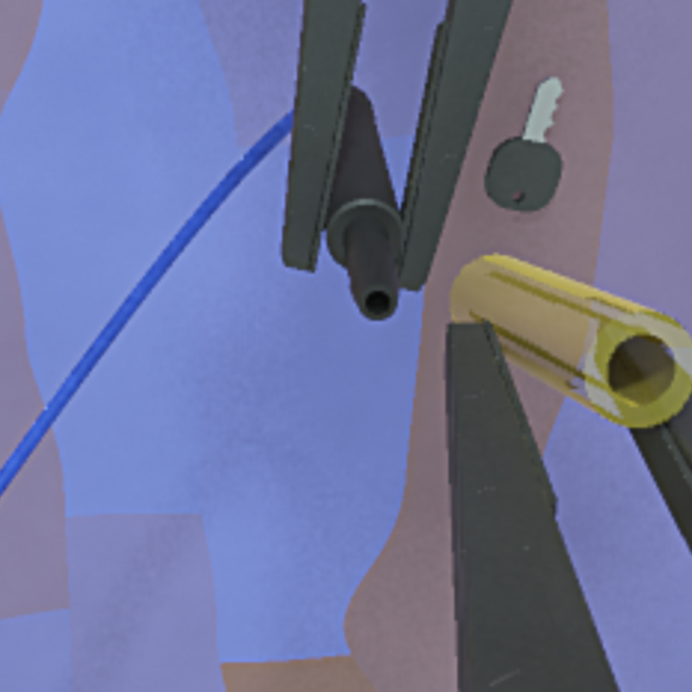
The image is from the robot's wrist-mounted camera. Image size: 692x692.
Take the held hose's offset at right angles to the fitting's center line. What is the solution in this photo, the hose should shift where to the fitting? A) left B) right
A

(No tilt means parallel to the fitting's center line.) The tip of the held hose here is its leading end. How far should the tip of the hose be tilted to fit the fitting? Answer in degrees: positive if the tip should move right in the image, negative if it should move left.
+14°

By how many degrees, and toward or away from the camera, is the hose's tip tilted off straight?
10 degrees, away from the camera.
